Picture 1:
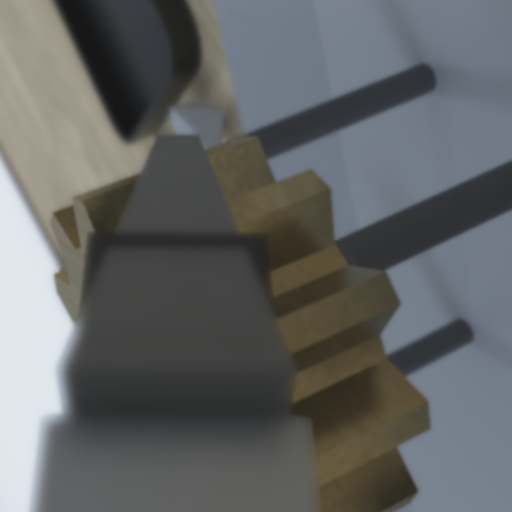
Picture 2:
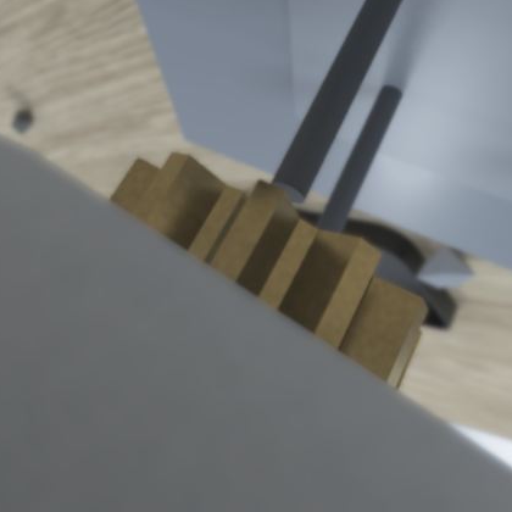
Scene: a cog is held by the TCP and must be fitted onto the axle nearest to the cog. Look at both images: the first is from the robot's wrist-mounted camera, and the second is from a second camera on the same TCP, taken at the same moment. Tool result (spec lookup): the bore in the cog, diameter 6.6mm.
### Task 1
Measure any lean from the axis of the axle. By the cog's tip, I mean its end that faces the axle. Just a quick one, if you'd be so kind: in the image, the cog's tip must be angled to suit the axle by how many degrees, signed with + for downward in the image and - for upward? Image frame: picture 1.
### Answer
-2°
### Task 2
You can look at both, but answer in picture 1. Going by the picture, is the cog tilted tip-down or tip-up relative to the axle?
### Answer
tip-down
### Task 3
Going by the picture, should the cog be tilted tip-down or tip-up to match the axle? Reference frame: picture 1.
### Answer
tip-up
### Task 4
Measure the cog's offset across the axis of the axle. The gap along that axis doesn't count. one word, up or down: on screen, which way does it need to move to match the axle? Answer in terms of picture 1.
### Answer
up
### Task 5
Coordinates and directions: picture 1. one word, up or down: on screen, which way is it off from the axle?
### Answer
down
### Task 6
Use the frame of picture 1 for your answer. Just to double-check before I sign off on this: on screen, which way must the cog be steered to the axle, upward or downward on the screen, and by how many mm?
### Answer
Upward, 5 mm
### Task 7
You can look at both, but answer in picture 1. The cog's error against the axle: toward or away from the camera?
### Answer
Toward
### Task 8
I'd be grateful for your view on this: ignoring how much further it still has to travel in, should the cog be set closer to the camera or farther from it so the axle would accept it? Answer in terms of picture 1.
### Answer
farther
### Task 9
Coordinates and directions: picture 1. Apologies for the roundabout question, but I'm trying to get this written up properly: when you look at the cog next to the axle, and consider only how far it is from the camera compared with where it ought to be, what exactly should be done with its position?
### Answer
Move it farther from the camera
